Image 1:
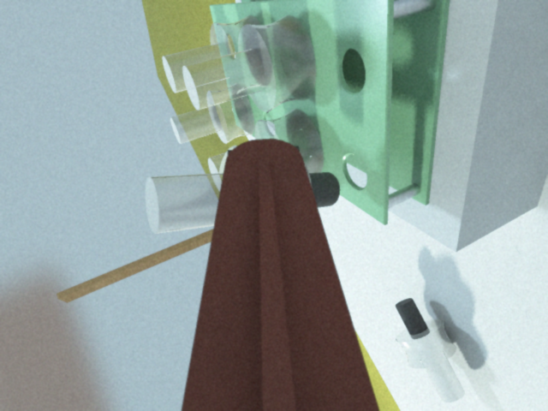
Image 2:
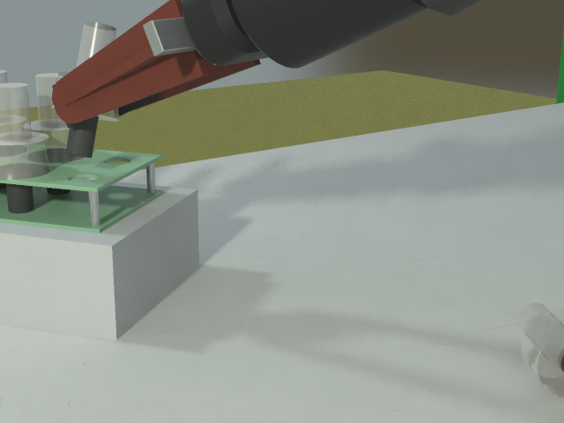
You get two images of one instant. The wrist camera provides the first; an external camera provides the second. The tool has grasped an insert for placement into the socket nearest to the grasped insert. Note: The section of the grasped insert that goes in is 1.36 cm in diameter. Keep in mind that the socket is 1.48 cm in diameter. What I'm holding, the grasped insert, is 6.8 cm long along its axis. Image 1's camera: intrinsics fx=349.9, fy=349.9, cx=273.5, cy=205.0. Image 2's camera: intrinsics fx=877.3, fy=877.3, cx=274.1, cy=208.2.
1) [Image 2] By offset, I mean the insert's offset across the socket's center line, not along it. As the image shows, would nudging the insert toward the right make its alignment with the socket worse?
No

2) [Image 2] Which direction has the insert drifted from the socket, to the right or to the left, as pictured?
It has drifted to the left.

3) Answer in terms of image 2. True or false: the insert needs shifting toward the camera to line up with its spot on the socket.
False

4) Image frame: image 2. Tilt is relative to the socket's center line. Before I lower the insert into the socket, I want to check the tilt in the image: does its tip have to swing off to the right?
Yes

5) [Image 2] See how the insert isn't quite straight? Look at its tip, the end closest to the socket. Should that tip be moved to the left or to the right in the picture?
Right

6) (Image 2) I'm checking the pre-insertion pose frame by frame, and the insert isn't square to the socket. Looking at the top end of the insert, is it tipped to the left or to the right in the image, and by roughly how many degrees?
To the right, about 13°

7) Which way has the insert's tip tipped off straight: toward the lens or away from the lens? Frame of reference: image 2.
Toward the lens, by 15°.

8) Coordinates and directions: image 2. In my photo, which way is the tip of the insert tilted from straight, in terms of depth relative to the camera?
Toward the camera
